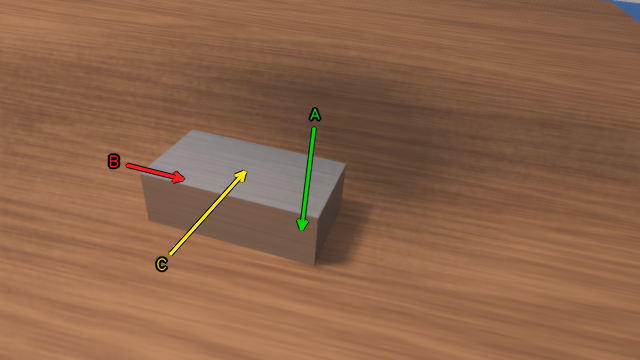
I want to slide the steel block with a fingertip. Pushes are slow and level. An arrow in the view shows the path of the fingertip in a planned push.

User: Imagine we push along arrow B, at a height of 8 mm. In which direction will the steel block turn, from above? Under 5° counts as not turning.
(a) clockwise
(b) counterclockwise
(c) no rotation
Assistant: c

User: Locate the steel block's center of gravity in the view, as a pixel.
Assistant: (248, 191)
